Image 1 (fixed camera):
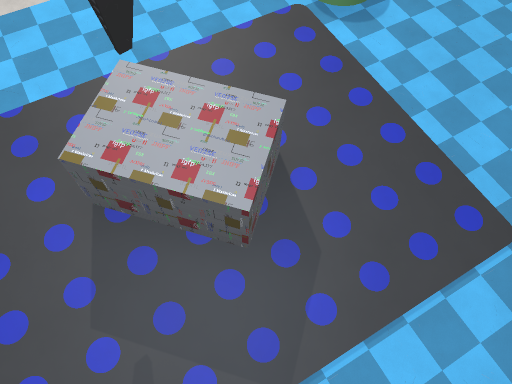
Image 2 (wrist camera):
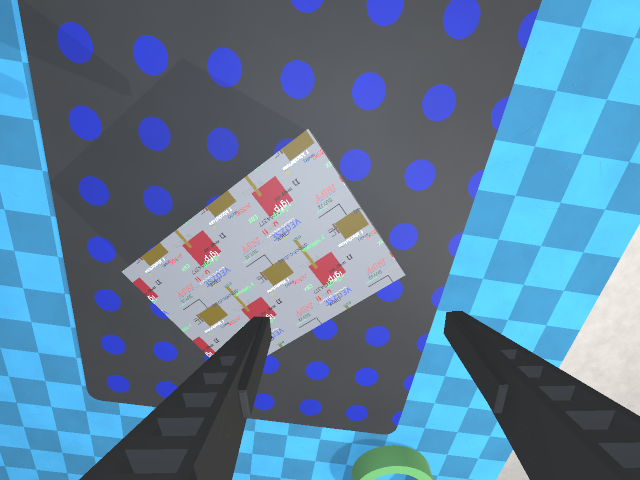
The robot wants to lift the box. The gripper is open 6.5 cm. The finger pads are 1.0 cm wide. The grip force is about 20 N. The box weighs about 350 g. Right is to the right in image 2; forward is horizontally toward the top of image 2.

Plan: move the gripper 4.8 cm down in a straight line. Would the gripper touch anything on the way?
No.
